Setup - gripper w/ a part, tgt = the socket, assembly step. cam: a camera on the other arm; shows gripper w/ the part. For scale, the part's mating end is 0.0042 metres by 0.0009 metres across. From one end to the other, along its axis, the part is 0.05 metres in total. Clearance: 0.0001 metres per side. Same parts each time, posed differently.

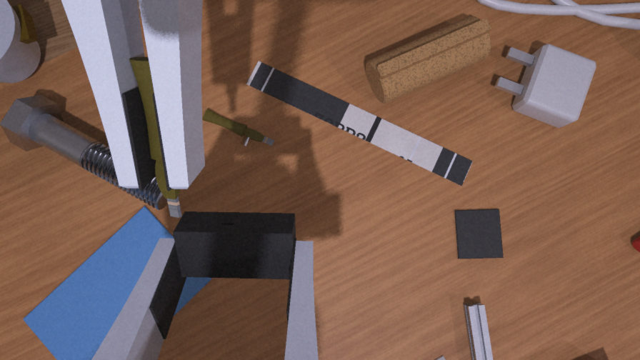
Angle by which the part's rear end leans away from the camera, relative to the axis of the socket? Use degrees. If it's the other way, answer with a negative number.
1

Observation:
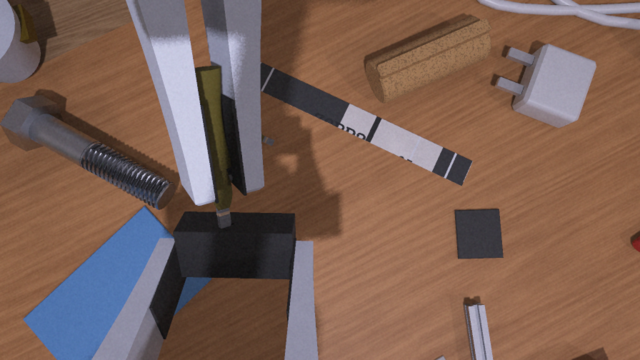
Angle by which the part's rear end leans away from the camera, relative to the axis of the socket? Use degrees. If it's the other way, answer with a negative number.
0

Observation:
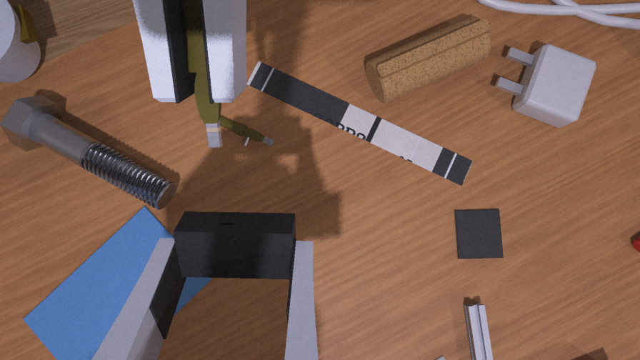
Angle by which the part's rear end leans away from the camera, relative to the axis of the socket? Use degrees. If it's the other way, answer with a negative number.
8

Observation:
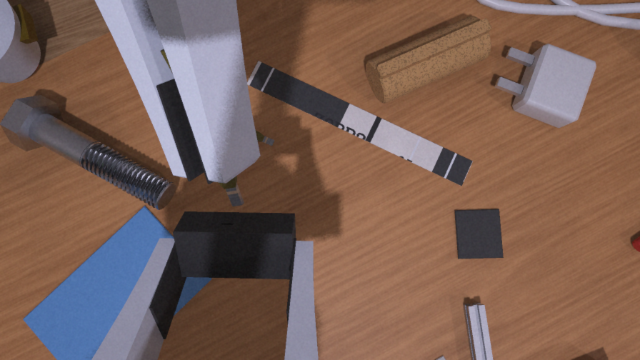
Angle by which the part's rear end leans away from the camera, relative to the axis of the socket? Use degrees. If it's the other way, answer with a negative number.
-1

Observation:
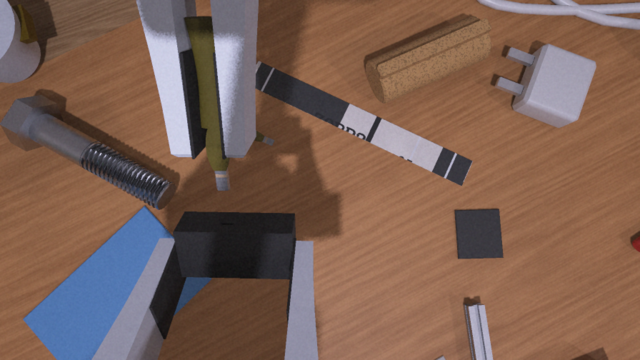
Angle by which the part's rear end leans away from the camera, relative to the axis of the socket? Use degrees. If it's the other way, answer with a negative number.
0

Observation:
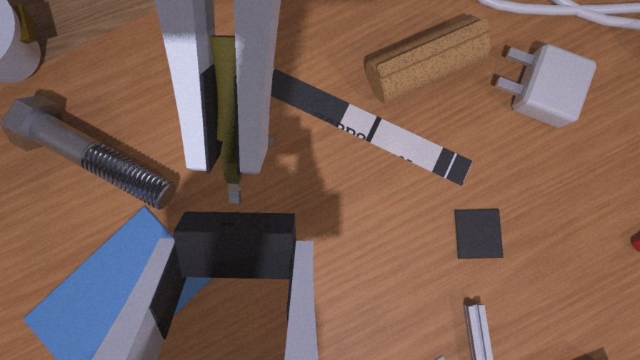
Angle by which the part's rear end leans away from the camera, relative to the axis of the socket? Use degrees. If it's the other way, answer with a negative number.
4

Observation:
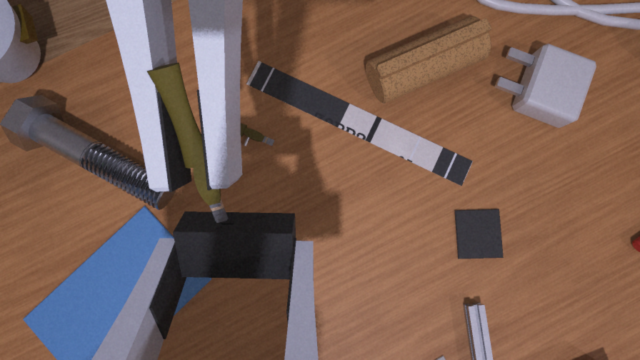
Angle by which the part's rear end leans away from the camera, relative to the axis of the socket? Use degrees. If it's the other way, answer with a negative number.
4
